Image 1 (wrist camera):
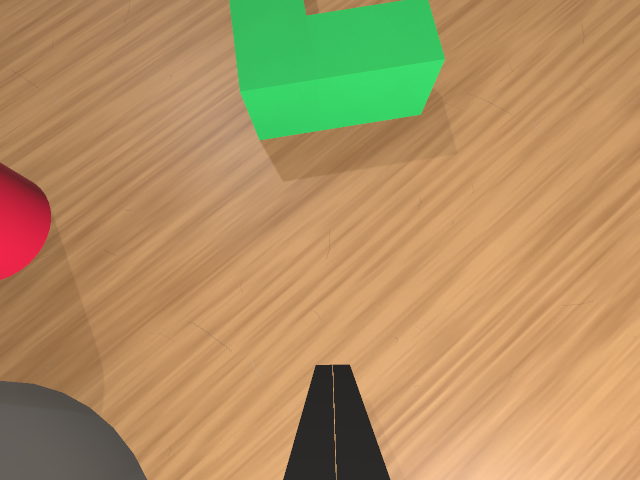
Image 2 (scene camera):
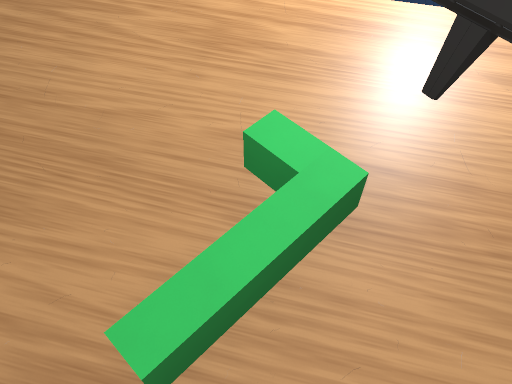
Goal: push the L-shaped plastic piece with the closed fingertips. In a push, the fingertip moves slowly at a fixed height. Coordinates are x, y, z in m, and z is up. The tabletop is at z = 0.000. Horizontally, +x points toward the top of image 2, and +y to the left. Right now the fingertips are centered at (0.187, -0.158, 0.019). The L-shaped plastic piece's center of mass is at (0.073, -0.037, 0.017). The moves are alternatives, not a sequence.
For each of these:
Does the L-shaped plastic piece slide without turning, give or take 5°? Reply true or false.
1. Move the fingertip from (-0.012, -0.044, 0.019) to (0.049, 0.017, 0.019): false
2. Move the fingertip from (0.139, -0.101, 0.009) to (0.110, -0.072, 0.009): true
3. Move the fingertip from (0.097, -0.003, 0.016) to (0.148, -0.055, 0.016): false
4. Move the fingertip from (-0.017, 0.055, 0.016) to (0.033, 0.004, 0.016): true
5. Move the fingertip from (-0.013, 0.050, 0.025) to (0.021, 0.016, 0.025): true
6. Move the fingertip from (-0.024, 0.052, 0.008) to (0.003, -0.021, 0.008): false
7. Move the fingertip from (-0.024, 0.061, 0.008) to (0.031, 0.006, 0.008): true
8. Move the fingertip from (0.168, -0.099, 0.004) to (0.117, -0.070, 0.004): true
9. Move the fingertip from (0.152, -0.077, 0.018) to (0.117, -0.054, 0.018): true
